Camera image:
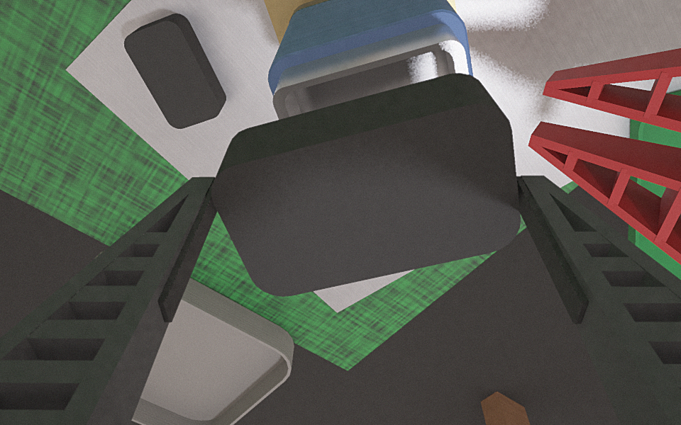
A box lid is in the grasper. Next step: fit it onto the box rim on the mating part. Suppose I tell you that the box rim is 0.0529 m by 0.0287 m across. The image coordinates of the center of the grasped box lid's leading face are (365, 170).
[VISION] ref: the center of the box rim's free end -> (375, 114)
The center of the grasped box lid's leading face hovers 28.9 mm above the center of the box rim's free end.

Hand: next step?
Shift the box lid 3.6 mm right and 1.2 mm to the near side. Then push it straight on.
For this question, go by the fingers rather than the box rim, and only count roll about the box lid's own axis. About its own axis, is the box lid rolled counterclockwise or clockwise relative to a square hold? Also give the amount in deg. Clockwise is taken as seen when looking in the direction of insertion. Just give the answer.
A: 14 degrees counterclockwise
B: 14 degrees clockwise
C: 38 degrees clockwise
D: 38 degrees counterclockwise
A
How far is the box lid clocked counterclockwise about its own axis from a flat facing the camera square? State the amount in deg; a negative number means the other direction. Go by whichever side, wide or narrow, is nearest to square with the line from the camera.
9
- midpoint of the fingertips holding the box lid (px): (366, 185)
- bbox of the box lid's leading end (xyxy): [217, 64, 500, 254]
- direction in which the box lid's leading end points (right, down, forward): [-0.01, -0.55, 0.84]
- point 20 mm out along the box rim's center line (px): (378, 146)
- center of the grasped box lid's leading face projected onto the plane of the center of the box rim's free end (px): (362, 119)
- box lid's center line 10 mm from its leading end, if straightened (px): (366, 192)
